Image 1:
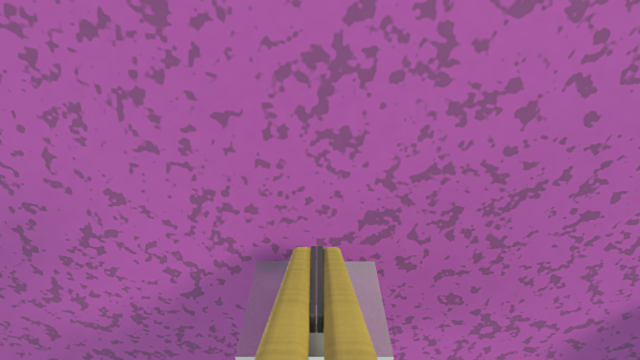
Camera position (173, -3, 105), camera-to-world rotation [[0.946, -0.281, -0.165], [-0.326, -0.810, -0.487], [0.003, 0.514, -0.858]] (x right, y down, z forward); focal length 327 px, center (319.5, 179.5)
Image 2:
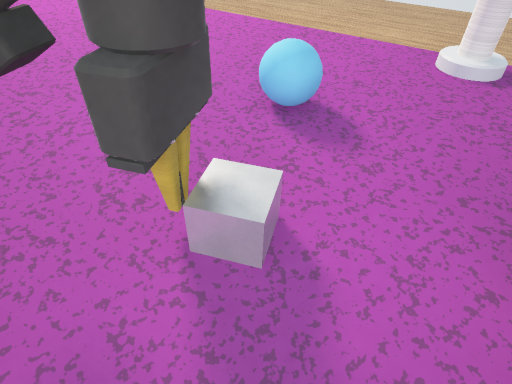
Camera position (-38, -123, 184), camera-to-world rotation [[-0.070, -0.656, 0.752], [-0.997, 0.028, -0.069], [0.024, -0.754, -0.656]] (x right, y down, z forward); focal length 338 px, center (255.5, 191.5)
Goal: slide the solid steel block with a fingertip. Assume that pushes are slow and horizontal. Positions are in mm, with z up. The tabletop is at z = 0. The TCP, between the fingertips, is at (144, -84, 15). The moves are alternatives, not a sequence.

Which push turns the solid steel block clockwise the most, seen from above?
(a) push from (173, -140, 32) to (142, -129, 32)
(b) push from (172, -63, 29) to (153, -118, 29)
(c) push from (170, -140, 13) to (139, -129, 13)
(b)

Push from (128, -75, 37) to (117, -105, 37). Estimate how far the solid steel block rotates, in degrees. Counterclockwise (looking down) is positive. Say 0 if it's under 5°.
11

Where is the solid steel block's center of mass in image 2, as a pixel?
(236, 210)

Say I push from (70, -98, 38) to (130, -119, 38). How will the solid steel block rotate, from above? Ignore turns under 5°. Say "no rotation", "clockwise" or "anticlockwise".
clockwise

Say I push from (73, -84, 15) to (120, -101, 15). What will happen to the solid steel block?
It slides, and turns clockwise by about 20° (seen from above).

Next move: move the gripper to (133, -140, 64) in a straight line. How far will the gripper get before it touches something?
About 18 mm
